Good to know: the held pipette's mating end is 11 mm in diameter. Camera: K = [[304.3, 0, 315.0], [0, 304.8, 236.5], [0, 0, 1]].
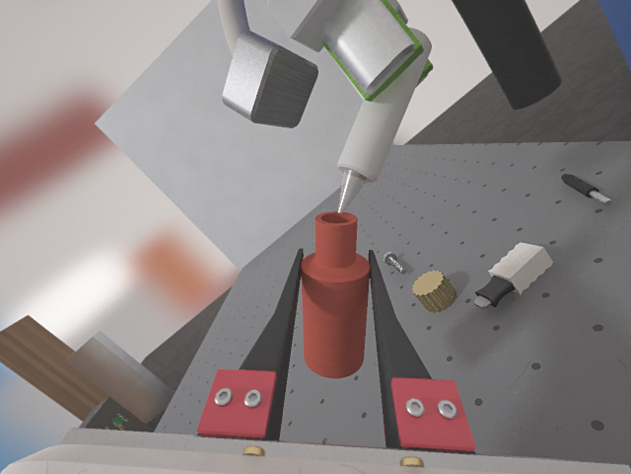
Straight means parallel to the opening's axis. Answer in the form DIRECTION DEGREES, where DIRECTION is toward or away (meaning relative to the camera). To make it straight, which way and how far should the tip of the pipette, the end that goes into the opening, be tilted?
away 22

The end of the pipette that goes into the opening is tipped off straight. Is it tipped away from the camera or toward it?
toward

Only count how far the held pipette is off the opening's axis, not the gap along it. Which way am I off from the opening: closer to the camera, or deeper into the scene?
Deeper into the scene.

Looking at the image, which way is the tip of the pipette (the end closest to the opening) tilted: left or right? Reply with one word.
left

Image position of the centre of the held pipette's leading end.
(339, 213)

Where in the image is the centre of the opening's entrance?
(336, 218)

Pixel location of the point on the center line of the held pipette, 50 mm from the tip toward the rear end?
(383, 109)

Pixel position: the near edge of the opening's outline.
(336, 223)

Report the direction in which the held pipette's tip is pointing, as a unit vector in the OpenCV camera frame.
[-0.38, 0.92, 0.04]

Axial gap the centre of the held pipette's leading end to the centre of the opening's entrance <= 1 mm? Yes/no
Yes

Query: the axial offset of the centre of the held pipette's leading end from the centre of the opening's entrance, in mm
1 mm

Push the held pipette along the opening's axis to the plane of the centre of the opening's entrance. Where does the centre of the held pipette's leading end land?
(339, 214)

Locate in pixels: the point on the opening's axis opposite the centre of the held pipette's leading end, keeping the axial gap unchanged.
(336, 216)

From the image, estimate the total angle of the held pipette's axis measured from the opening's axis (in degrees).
30°
